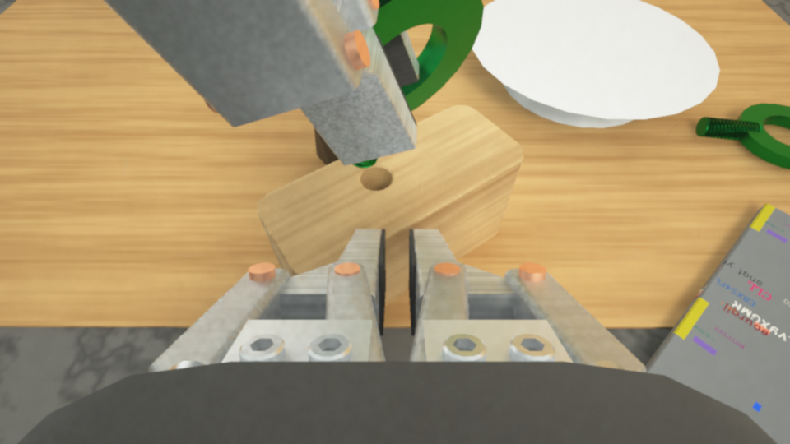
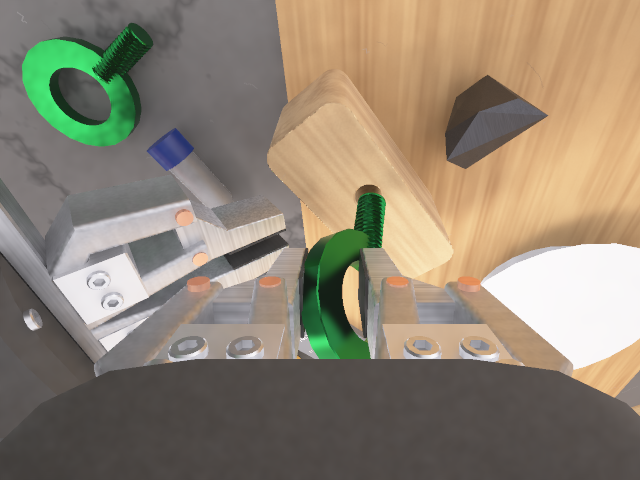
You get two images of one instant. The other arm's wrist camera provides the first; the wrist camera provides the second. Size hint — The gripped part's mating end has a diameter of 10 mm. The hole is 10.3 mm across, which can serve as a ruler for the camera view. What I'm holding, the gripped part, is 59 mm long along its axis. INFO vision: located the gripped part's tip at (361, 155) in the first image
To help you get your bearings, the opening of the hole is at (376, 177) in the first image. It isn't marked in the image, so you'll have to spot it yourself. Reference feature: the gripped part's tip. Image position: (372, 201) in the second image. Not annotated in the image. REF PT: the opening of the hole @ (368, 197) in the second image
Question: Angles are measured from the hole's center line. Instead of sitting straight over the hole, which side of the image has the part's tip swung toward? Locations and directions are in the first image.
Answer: Left

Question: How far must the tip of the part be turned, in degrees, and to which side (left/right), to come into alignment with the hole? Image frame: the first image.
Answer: 15 degrees, right

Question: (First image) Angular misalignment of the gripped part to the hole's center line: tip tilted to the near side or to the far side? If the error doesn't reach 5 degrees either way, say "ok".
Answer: far side

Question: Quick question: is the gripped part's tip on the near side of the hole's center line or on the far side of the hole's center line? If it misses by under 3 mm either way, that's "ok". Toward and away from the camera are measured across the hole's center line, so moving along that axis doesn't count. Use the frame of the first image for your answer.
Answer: ok

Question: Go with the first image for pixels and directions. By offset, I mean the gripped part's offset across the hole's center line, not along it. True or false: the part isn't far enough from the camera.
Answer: False
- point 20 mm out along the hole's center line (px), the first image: (373, 128)
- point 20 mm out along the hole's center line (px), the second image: (373, 229)
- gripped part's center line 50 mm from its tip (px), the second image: (354, 342)
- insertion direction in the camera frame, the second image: [0.00, -0.62, 0.78]
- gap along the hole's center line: 9.3 mm
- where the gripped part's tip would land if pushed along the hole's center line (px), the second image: (369, 187)
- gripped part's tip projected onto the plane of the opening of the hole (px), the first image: (363, 176)

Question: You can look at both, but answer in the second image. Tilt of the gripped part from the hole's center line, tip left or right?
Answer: right

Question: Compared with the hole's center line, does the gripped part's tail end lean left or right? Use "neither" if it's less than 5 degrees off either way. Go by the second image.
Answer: left

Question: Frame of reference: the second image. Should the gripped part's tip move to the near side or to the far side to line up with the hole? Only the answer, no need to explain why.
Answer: far side

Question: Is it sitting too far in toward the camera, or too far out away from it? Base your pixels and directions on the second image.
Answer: Too far in toward the camera
